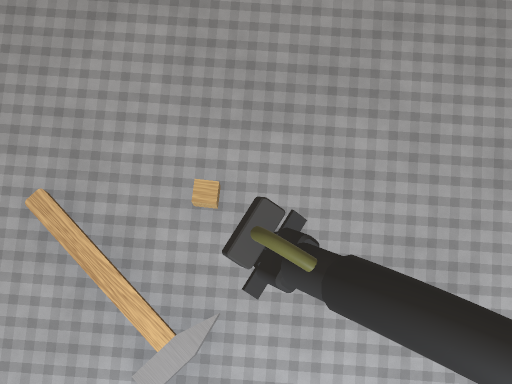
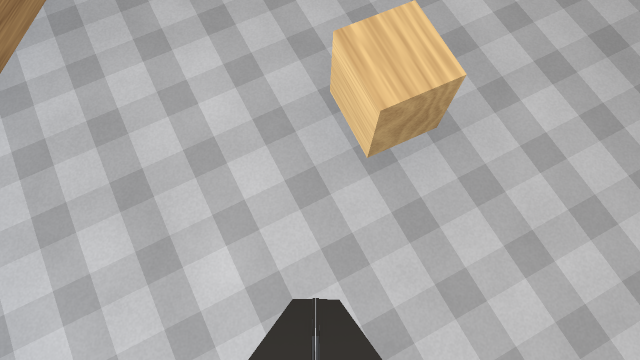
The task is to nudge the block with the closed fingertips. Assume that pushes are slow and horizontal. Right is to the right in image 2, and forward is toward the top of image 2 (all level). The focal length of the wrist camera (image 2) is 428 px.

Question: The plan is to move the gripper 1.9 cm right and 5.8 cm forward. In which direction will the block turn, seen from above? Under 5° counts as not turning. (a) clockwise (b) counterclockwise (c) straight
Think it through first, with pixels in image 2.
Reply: The push goes from (315, 311) to (380, 110).
In image 2, it goes mostly up.
The center of mass is at (389, 83). Projected to the push's height, it's at (386, 95).
The push's line passes through the center of mass.
Pushing up, through the center of mass, slides it with almost no turn.
Answer: c

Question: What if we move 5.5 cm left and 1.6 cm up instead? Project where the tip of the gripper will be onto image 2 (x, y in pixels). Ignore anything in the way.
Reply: (62, 305)

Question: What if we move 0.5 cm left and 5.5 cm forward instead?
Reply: (300, 119)
